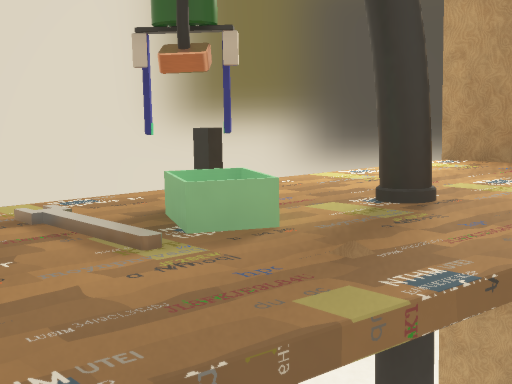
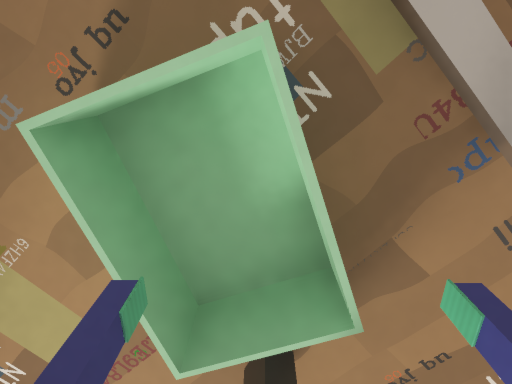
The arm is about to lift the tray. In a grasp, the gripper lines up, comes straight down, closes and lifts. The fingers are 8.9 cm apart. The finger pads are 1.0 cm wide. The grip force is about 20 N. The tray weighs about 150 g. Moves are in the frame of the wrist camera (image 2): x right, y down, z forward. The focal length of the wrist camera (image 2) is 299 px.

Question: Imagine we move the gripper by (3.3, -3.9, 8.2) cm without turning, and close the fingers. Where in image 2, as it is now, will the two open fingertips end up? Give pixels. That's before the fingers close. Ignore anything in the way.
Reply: (254, 175) and (410, 176)

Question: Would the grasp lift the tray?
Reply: Yes
